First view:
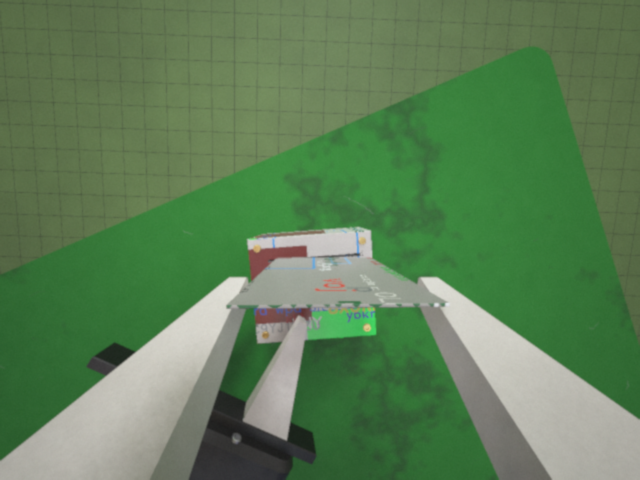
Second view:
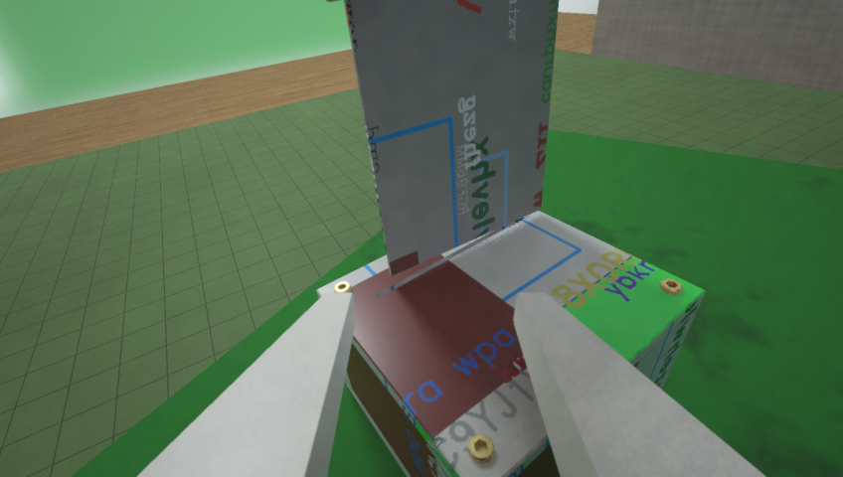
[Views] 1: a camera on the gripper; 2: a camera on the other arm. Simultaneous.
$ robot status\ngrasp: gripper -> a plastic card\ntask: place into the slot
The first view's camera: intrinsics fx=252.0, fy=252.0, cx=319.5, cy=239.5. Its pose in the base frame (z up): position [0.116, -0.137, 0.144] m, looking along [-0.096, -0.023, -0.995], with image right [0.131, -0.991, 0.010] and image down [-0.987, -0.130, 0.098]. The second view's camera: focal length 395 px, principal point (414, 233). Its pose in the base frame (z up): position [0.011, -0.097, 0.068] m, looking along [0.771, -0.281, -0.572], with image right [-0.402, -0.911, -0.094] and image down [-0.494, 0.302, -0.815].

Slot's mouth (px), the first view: (314, 257)
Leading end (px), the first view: (323, 258)
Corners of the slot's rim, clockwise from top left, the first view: (269, 259), (359, 253), (359, 255), (269, 262)
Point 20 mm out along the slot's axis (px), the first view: (313, 264)
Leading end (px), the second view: (472, 239)
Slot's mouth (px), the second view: (457, 252)
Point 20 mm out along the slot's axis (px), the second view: (454, 191)
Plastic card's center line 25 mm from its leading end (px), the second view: (470, 158)
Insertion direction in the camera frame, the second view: [0.09, 0.82, 0.57]
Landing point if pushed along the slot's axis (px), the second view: (472, 245)
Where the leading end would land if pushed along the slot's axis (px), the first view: (323, 257)
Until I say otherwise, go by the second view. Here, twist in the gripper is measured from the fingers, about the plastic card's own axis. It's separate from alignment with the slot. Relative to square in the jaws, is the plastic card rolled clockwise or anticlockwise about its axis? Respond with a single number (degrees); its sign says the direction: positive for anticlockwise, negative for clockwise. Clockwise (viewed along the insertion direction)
0
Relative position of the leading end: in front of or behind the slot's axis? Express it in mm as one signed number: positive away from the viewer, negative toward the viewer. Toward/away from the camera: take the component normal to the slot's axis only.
3.4
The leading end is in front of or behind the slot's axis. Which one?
Behind
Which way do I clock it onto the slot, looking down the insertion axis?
Counterclockwise
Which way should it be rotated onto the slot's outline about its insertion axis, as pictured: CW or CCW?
CCW
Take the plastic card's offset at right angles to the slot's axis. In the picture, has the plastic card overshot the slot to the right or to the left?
It has overshot to the right.
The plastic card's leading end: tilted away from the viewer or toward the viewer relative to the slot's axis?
Toward
